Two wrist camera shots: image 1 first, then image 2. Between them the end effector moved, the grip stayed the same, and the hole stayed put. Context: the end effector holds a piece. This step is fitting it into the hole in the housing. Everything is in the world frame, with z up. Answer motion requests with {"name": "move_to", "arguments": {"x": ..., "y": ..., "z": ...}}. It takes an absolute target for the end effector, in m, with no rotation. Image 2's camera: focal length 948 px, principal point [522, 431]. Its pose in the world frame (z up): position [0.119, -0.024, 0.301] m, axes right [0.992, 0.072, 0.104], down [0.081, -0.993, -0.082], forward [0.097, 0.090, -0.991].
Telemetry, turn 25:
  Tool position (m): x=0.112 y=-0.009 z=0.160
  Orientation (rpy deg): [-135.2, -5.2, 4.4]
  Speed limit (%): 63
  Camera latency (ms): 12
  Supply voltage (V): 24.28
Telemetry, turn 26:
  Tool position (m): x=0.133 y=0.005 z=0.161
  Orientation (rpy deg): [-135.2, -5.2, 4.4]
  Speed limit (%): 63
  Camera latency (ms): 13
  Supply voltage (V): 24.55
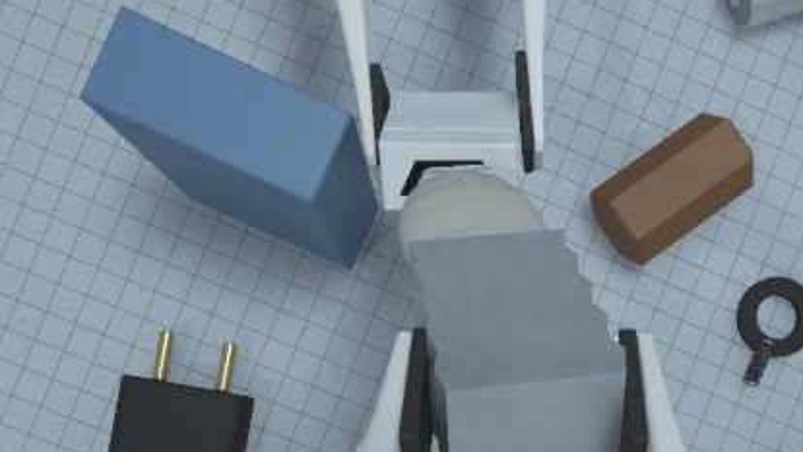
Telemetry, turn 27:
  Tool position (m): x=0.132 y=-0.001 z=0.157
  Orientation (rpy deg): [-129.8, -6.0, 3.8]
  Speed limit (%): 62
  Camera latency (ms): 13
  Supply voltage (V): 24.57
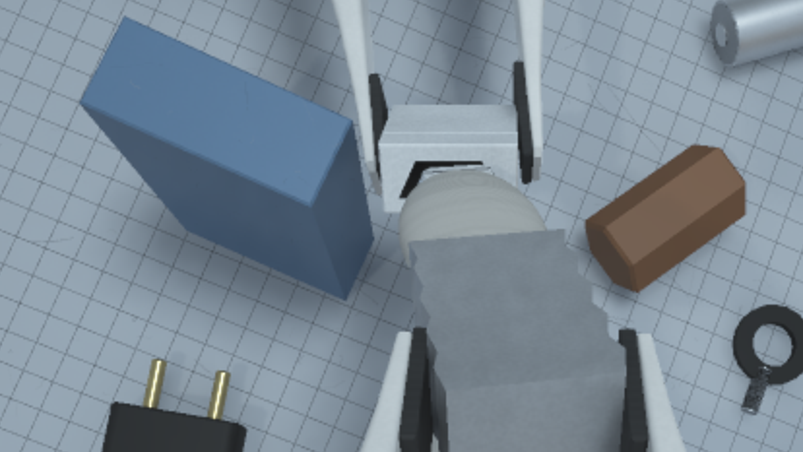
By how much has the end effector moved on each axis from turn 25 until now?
x=0.020 y=0.008 z=-0.003

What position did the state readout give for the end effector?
x=0.132 y=-0.001 z=0.157
